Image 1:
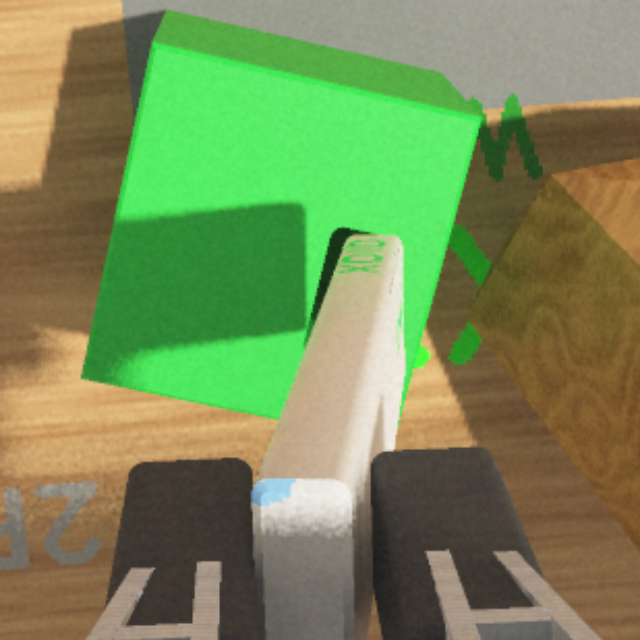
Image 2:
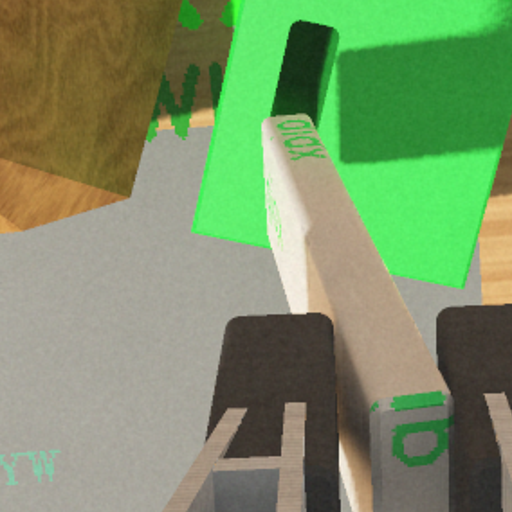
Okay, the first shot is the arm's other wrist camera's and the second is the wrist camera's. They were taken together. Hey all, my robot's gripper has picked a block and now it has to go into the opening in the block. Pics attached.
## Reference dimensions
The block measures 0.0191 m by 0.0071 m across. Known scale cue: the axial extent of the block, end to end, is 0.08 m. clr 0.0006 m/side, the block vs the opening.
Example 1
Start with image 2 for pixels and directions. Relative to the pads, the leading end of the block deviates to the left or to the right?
left
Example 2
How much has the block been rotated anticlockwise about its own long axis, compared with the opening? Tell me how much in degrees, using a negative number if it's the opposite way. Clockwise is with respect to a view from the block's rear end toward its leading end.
15
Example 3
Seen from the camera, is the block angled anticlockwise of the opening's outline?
Yes
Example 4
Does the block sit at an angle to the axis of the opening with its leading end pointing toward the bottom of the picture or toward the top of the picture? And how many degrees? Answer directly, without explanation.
2° up
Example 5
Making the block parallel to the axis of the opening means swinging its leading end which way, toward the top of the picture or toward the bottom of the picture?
down
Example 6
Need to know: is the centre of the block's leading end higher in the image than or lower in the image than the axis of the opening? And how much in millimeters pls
7.3 mm lower
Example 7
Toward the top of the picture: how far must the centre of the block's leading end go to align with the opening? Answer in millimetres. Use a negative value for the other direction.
7.3
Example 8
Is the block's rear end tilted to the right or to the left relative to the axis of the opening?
right
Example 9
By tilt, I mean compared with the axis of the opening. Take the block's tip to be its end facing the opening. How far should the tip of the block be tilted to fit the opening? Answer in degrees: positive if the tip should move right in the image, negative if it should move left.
+9°
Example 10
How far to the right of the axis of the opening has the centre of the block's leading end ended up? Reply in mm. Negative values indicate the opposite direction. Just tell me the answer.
-1.8
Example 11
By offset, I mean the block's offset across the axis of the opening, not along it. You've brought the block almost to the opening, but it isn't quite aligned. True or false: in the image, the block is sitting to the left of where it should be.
True
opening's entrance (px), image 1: [344, 296]
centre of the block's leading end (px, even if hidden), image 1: [375, 308]
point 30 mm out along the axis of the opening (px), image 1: [361, 368]
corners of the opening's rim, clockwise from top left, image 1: [333, 224], [389, 236], [355, 366], [300, 354]
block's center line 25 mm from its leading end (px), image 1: [360, 370]
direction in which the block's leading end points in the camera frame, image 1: [0.14, -0.20, 0.97]
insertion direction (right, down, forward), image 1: [-0.02, -0.24, 0.97]
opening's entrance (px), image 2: [303, 82]
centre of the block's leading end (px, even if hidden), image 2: [288, 177]
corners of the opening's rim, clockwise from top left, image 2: [292, 17], [341, 28], [314, 145], [265, 134]
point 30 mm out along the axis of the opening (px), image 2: [300, 131]
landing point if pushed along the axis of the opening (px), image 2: [293, 125]
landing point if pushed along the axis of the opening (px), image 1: [357, 247]
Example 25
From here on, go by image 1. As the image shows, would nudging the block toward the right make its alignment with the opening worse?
Yes
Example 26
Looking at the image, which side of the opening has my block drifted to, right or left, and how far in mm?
Right, 3.6 mm
